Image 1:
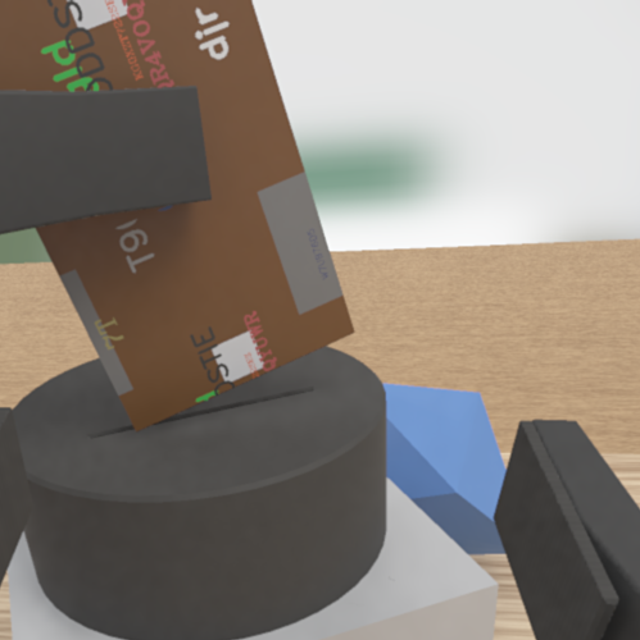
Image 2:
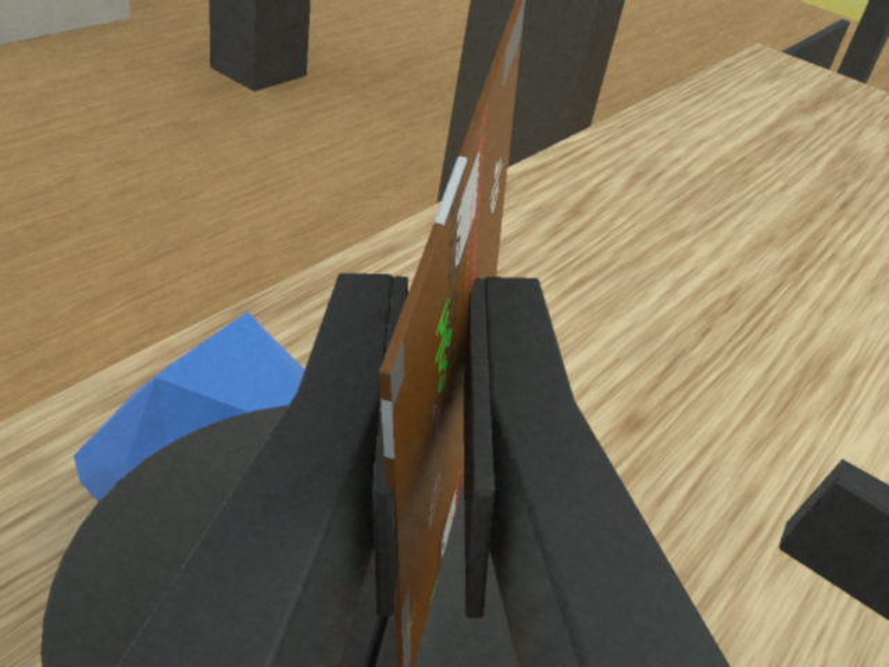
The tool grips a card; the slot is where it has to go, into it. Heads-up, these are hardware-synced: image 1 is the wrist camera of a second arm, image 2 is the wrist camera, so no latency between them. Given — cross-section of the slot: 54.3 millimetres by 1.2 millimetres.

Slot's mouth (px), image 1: x=206, y=411
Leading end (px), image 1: x=247, y=381
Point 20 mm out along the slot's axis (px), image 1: x=196, y=329
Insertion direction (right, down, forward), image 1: [0.07, 0.87, 0.48]
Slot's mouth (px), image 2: x=390, y=599
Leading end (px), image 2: x=445, y=539
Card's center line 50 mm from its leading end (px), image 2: x=454, y=368
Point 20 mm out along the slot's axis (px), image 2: x=404, y=524
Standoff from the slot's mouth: 8 mm
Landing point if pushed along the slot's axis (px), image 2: x=438, y=568
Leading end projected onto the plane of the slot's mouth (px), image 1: x=250, y=414

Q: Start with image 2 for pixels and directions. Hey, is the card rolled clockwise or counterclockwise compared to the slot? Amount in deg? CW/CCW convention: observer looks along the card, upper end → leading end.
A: Clockwise, 2 degrees

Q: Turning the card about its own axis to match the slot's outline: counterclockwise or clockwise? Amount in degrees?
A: Counterclockwise, 2 degrees

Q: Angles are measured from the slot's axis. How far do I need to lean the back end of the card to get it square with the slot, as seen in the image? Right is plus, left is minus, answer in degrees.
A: 5°

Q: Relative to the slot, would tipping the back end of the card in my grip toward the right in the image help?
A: Yes

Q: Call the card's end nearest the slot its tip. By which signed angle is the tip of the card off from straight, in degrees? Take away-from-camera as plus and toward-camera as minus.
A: +14°

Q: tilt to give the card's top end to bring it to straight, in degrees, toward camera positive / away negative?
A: -14°

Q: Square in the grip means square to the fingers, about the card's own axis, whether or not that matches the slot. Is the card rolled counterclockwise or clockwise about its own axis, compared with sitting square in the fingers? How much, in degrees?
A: Clockwise, 13 degrees

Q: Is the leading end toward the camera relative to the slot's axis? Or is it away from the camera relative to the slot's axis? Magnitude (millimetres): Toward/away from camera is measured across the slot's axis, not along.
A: Away, 8 mm

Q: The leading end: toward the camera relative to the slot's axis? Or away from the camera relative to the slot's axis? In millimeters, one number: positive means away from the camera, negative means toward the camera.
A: +8
